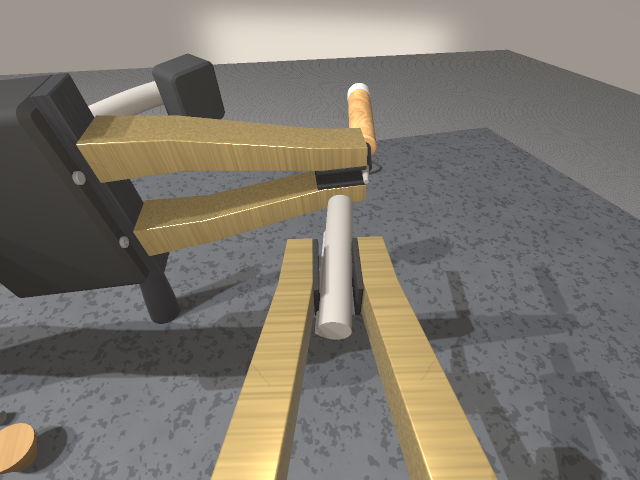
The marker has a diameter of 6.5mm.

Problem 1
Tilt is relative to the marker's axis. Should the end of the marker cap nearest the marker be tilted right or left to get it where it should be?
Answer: left
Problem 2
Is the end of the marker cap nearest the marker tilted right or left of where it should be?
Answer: right
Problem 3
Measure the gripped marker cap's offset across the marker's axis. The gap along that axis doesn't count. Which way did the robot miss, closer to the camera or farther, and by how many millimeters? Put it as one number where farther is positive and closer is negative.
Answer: +4.6 mm
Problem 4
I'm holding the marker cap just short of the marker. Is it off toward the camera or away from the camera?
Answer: It's off away from the camera.
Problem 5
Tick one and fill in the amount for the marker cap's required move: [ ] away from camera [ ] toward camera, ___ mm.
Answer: Toward camera, 4.6 mm
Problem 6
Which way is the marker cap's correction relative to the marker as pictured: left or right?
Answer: Right
